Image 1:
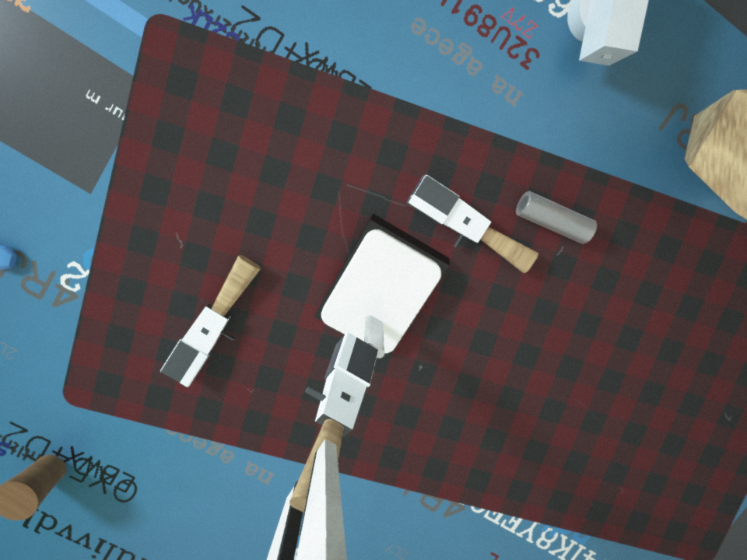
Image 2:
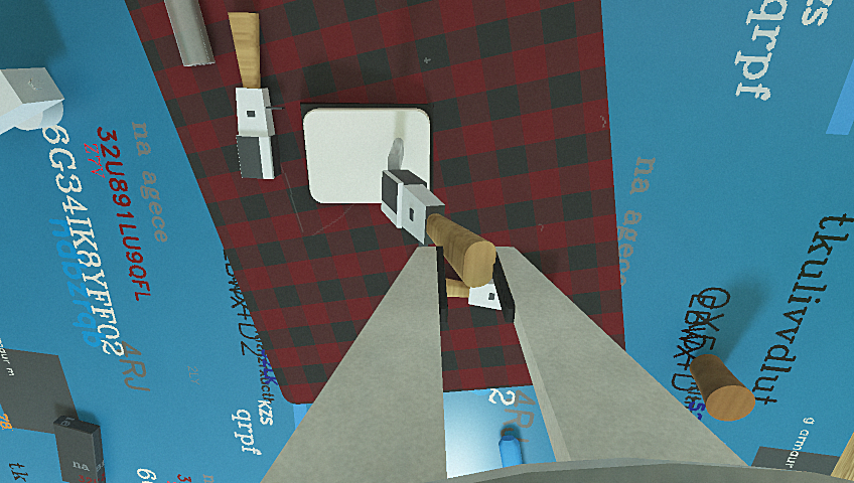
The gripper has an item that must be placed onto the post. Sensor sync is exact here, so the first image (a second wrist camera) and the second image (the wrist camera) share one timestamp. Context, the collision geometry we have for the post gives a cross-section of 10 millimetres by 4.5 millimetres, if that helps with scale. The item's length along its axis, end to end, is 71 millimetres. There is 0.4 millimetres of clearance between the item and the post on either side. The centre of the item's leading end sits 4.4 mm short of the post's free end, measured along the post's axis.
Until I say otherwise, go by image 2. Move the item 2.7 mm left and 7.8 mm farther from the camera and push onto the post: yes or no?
No. That move goes the wrong way. Swing the item's back end 20° left and 6° farther from the camera, pivoting on its leading end. Turn it 3° counterclockwise, as seen from its back end. Shift the item 2.7 mm left and 7.8 mm closer to the camera. Then push it straight on.
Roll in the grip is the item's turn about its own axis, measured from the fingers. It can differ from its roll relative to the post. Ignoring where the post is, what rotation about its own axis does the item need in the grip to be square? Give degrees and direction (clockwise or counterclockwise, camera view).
3° counterclockwise
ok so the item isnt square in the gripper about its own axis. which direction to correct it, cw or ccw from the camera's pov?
ccw
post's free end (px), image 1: [374, 350]
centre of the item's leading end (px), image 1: [357, 347]
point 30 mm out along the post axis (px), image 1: [374, 385]
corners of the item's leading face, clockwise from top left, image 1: [347, 330], [379, 349], [366, 362], [335, 344]
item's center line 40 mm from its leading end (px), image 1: [334, 423]
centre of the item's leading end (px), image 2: [394, 190]
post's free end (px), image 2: [393, 166]
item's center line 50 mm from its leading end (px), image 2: [446, 235]
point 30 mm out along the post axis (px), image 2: [387, 187]
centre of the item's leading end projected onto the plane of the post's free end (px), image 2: [395, 187]
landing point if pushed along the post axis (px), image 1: [357, 342]
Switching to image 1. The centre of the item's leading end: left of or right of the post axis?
left
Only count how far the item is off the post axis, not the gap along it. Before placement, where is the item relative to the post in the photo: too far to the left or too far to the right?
It's too far to the left.
